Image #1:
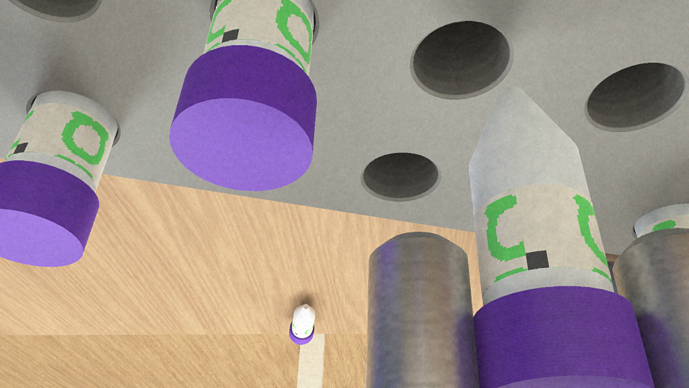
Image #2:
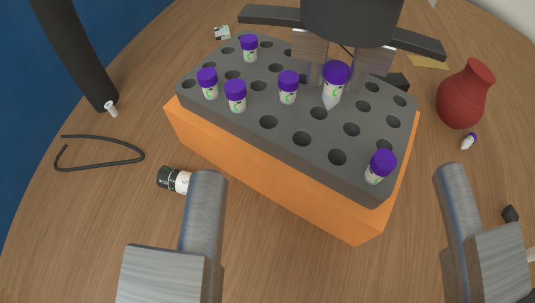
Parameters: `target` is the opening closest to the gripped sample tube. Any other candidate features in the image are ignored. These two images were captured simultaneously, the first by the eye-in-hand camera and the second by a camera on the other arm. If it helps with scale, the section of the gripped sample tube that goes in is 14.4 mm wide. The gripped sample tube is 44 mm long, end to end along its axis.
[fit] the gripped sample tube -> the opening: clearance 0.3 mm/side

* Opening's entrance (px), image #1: [461, 62]
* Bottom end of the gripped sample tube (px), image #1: [510, 95]
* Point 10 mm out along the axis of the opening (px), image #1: [467, 108]
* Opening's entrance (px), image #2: [319, 112]
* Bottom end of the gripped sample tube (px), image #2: [328, 108]
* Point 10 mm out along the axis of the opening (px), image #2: [320, 104]
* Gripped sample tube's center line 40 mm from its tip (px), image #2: [336, 71]
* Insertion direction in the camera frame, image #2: [0.04, 0.52, 0.85]
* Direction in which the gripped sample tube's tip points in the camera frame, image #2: [0.06, 0.51, 0.86]
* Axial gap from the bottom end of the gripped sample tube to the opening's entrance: 7 mm
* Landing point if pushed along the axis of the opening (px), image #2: [326, 114]
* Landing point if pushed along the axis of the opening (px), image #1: [503, 61]
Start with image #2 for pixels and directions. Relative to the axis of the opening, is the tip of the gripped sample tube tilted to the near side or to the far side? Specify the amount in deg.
Far side, 1.1°
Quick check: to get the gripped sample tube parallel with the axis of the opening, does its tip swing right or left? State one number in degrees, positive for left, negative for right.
0.8
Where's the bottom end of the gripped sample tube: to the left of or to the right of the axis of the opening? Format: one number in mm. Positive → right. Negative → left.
7
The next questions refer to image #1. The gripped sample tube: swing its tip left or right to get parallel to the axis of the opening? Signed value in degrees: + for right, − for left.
-1.1
